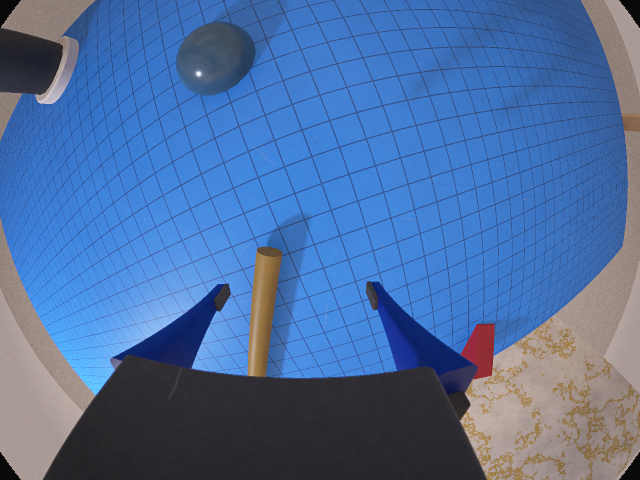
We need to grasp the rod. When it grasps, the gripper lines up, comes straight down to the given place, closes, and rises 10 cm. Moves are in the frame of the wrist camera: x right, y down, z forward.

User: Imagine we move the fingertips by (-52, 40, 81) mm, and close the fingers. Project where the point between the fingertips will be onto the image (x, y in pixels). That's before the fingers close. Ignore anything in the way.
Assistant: (247, 312)

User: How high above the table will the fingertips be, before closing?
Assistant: 6 mm

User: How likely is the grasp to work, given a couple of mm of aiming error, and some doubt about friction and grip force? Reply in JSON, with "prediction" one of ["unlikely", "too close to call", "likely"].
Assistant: {"prediction": "likely"}

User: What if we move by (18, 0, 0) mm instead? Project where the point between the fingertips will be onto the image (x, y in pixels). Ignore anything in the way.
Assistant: (332, 289)

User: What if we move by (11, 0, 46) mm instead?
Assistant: (319, 275)

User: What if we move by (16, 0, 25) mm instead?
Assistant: (328, 280)

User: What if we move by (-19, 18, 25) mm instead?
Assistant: (270, 309)

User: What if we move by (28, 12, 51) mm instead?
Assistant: (343, 290)

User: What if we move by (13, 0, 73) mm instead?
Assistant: (321, 270)

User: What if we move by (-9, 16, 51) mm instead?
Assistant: (290, 295)
